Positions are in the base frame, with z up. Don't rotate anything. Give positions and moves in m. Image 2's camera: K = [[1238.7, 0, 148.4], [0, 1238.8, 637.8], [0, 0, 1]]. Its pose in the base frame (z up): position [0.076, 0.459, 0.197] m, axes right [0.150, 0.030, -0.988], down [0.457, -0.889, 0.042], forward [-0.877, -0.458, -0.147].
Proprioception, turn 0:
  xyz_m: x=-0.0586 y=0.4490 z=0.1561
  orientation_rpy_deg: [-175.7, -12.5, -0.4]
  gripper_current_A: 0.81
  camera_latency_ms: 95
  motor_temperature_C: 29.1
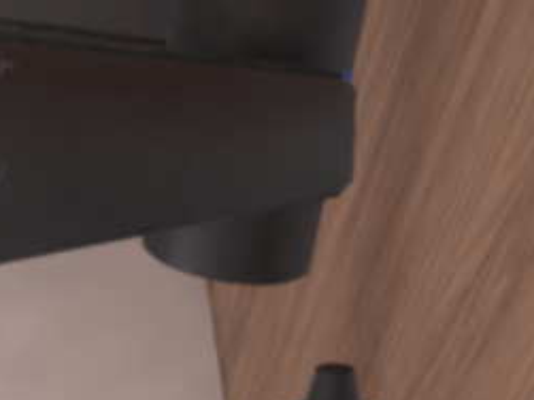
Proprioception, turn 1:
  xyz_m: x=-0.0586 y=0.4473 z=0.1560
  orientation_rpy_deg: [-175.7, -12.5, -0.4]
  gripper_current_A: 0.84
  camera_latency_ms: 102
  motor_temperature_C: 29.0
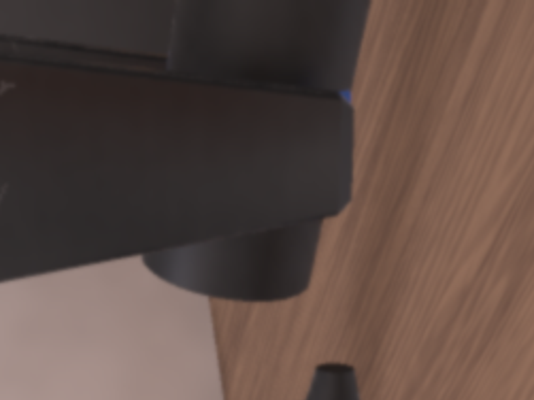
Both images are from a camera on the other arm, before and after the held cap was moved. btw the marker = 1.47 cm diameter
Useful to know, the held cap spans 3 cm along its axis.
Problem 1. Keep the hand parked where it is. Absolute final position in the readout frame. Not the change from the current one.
x=-0.0586 y=0.4473 z=0.1560

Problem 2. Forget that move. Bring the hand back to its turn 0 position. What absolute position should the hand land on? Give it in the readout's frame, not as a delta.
x=-0.0586 y=0.4490 z=0.1561
